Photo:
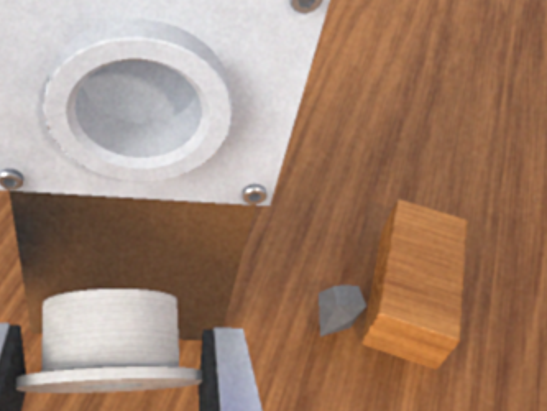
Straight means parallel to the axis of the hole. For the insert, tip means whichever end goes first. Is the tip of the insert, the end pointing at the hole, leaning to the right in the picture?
No
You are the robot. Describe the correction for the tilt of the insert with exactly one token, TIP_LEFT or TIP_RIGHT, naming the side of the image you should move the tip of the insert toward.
TIP_RIGHT
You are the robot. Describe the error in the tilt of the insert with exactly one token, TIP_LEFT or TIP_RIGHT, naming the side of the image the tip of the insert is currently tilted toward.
TIP_LEFT
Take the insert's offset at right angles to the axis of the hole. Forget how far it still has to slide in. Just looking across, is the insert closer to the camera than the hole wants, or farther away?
farther away
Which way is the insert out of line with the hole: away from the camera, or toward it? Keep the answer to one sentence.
It is out of line away from the camera.
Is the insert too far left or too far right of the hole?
left
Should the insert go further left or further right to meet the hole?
right
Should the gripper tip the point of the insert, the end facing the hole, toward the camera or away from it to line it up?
Away from it
